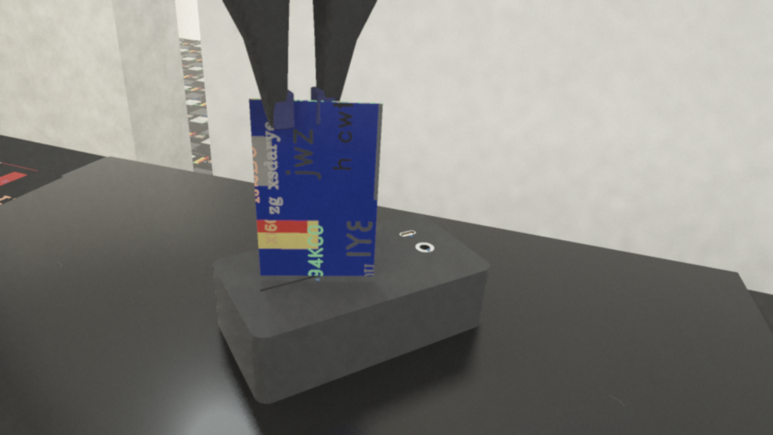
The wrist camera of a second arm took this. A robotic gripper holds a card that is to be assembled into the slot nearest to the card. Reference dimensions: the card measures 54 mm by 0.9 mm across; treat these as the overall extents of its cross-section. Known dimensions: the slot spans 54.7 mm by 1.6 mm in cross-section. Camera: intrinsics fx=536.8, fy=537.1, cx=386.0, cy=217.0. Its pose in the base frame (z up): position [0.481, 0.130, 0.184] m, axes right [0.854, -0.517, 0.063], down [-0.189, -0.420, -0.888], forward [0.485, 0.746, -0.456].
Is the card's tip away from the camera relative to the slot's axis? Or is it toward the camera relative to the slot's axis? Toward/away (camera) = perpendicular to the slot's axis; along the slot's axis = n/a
Toward

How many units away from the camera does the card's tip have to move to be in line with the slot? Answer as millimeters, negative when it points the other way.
3

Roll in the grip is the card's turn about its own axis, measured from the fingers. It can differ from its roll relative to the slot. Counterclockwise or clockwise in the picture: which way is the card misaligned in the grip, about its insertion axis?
clockwise

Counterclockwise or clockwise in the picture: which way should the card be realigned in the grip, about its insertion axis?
counterclockwise

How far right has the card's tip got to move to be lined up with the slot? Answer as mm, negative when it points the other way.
-1

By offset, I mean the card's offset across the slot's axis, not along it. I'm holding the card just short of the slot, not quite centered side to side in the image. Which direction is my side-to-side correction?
Leftward.

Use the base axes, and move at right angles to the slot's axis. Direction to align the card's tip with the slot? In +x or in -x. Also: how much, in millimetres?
0 mm

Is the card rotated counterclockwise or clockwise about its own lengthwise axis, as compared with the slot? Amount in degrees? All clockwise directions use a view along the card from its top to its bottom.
Clockwise, 27 degrees

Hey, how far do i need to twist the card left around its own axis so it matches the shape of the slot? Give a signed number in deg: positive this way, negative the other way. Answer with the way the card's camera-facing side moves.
-27

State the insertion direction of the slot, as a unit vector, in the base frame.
[0.00, 0.00, -1.00]

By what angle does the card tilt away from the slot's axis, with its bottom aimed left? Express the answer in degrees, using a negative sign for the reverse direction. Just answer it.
0

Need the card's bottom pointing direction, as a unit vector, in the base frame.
[0.02, 0.02, -1.00]

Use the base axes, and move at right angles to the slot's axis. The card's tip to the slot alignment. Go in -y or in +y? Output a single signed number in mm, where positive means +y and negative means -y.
3

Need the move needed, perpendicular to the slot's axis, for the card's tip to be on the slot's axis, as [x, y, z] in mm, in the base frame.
[-0.2, 3.0, 0.0]

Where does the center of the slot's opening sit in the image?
[314, 276]

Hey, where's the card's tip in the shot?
[317, 275]

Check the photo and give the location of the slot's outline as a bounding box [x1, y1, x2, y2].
[261, 263, 362, 291]

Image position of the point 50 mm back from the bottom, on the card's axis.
[317, 181]

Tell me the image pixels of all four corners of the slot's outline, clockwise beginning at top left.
[261, 289], [361, 263], [362, 264], [262, 291]

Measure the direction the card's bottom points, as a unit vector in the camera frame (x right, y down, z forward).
[-0.06, 0.88, 0.48]

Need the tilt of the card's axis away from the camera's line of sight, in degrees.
55 degrees

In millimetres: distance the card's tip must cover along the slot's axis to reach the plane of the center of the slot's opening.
2 mm

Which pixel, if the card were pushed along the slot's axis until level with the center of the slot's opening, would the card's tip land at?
[317, 279]

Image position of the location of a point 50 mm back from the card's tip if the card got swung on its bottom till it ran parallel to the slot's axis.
[317, 180]
